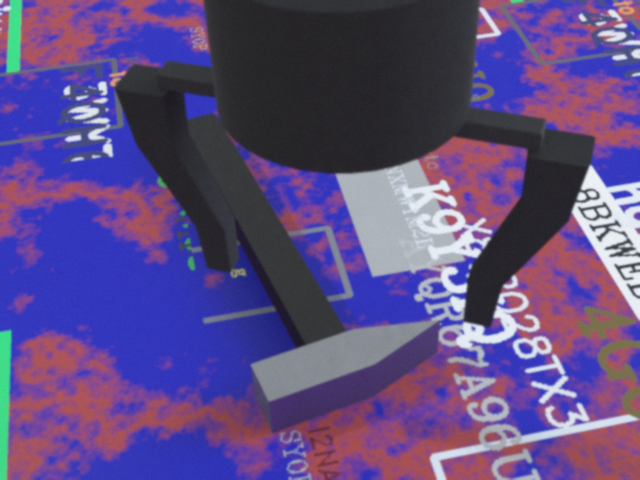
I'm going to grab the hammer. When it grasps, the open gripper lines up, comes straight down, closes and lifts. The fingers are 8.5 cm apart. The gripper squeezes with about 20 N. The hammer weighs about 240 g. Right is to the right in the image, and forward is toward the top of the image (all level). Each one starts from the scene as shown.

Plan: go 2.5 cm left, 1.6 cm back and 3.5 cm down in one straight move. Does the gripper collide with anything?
No

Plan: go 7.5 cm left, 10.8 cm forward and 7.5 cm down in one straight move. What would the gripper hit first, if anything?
The hammer

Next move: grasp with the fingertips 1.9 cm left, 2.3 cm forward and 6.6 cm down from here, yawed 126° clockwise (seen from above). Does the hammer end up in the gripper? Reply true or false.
true
